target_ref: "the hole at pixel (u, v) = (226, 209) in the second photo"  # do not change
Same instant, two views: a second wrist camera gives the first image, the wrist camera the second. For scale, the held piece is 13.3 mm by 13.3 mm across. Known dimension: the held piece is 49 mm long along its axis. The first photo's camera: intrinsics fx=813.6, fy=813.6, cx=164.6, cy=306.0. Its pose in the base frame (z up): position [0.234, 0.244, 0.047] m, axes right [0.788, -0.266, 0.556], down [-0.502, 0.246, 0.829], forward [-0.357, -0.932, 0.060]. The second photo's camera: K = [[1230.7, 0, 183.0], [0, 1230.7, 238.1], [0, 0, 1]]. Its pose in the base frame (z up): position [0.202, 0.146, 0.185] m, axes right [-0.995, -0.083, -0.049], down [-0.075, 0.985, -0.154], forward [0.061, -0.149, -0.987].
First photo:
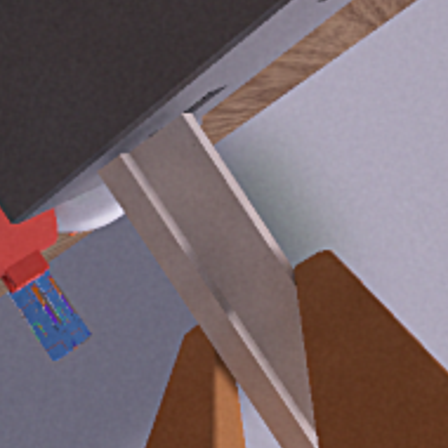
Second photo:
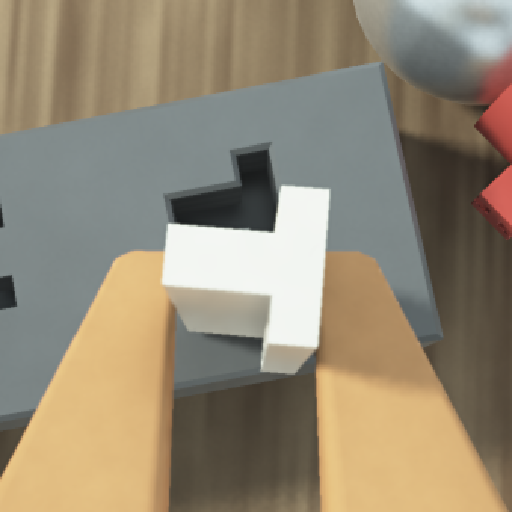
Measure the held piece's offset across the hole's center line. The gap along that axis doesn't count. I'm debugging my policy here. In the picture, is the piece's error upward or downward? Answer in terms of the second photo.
Downward
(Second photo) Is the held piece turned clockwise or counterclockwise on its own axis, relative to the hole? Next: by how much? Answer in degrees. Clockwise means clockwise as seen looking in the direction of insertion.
16 degrees clockwise
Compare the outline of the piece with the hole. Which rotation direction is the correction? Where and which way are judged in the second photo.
Counterclockwise
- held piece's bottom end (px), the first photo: [148, 141]
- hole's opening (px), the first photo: [184, 116]
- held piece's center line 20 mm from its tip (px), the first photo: [227, 259]
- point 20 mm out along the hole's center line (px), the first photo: [255, 224]
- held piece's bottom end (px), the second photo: [244, 314]
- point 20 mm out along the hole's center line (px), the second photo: [223, 176]
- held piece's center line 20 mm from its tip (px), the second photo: [244, 297]
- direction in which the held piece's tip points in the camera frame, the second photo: [0.05, 0.15, 0.99]
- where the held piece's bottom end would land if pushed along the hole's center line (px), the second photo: [244, 316]
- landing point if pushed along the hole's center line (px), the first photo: [143, 132]
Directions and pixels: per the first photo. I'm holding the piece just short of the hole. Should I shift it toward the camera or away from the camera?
I should shift it away from the camera.
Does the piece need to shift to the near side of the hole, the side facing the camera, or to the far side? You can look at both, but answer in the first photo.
far
